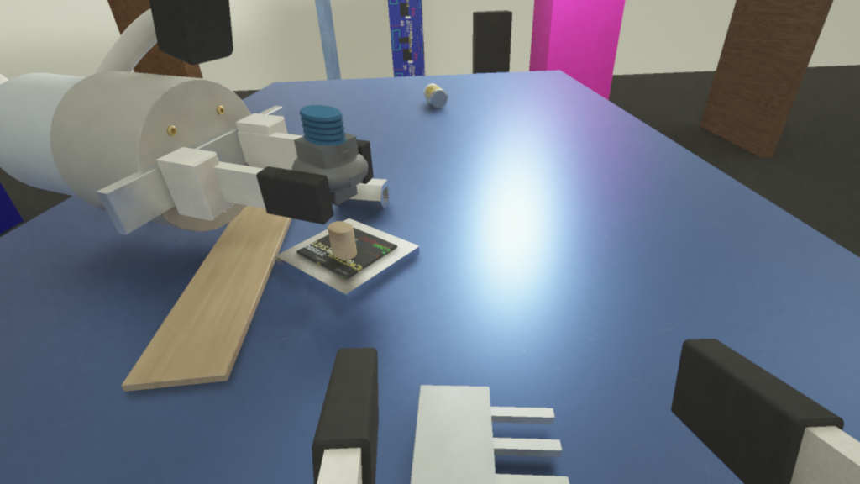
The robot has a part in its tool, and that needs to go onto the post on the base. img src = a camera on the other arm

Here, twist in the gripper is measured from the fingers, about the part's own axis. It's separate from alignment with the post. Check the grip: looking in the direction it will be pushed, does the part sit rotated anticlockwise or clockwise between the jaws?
It sits rotated clockwise between the jaws.
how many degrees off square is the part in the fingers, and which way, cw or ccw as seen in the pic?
18.7° cw
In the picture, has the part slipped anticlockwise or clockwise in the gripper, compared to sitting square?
clockwise
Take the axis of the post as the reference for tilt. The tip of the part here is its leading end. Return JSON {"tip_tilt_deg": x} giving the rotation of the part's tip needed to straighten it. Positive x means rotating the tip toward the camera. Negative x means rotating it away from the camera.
{"tip_tilt_deg": 4.9}
